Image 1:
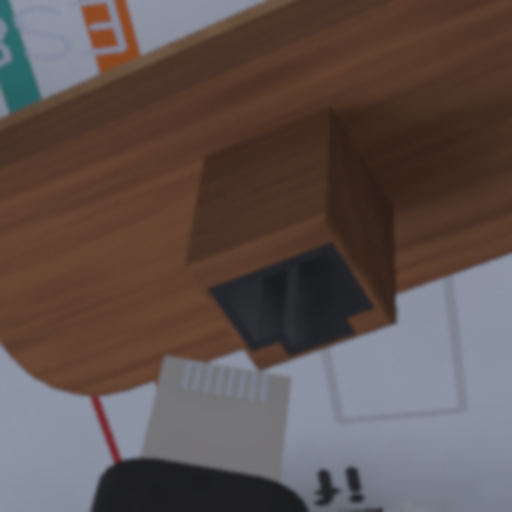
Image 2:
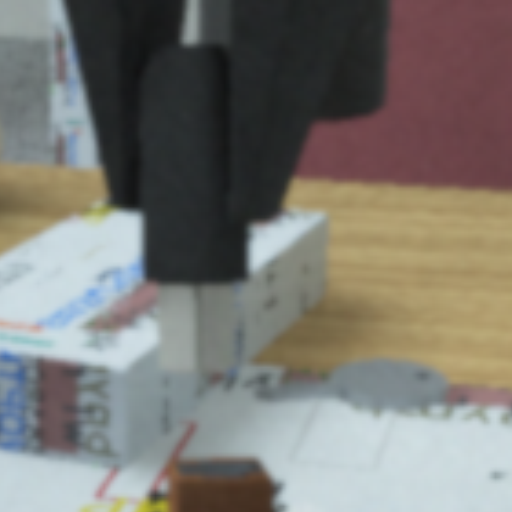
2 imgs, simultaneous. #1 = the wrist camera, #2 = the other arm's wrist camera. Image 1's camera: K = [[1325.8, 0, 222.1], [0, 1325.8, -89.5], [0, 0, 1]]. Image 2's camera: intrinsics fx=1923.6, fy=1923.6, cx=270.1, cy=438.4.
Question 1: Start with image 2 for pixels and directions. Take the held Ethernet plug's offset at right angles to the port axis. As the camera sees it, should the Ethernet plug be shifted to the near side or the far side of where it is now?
the near side
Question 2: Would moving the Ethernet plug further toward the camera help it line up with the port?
Yes
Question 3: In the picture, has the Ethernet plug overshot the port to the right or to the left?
It has overshot to the left.
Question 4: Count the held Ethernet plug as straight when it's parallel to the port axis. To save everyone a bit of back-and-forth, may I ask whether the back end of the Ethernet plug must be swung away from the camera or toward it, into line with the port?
Toward
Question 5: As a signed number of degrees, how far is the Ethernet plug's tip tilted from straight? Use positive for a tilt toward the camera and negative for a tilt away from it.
+4.3°
